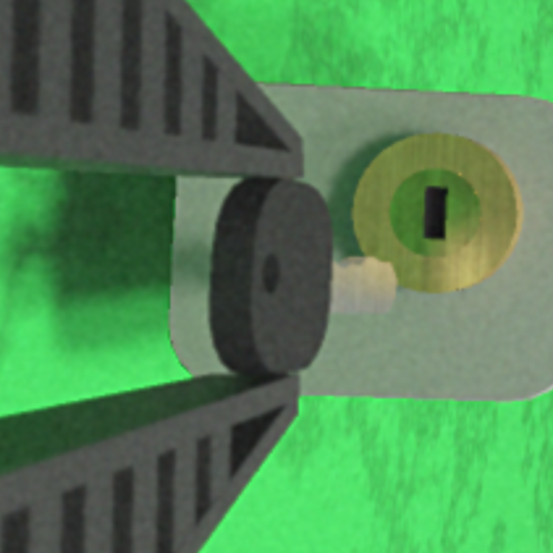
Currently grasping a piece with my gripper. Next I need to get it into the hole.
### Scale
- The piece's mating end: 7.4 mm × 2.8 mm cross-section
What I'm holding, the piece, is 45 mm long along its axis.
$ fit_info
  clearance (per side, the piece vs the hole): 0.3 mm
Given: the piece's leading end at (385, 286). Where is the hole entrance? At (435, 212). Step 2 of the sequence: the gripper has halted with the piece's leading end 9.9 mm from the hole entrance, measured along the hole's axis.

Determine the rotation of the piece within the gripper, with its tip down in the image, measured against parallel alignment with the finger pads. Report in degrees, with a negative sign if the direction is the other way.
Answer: 6
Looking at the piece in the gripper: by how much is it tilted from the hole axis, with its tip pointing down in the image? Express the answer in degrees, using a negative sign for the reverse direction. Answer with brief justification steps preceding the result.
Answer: Tip at (385, 286)
30 mm back along its center line: (298, 278)
If it were straight, that would be at (274, 306)
The difference has a component of 25.7 px up in the image
At about 9.04 px/mm, that's 25.7 / 9.04 = 2.8 mm
Its tail end leans asin(2.8 / 30) = 5° that way, so its tip points down in the image
So: 5
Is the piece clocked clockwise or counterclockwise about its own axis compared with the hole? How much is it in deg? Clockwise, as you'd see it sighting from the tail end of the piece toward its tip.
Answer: counterclockwise, 2°
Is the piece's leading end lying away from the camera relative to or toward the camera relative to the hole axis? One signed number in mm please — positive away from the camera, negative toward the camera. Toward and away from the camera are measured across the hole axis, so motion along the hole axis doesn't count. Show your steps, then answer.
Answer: Tip at (385, 286), hole at (435, 212)
Gap along the axis ≈ 9.9 mm
Pushed straight in, it lands at (413, 281)
Its miss has a component of 27.8 px away from the camera
Scale that way ≈ 6.83 px/mm
Offset = 27.8 / 6.83 = 4.1 mm
So: 4.1
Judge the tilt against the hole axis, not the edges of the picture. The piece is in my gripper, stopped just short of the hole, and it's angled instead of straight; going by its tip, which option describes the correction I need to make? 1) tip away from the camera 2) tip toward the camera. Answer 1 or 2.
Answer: 2
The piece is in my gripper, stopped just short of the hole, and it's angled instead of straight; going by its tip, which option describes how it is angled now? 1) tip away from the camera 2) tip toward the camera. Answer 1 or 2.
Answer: 1
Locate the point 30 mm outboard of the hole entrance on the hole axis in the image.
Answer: (345, 212)
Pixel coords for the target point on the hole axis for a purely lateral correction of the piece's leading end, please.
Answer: (409, 212)
